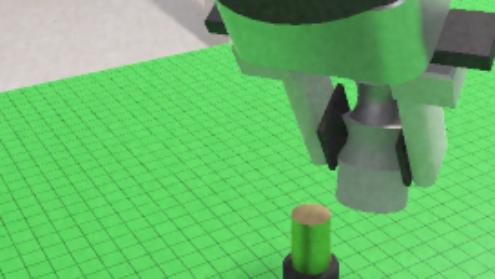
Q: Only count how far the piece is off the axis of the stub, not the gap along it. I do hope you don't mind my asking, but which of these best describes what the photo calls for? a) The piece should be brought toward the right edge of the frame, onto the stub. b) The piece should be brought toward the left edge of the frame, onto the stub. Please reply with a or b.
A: b
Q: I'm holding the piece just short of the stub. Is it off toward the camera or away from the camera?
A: It's off toward the camera.
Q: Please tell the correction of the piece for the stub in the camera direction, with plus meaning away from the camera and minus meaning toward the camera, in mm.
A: +6.8 mm
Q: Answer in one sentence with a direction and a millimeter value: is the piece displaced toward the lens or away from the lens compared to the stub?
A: It is displaced 6.8 mm toward the lens.
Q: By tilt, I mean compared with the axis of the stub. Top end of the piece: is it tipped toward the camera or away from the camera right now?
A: away
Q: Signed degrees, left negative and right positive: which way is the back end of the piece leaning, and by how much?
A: +4°
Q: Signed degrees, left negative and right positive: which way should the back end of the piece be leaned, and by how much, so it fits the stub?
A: -4°
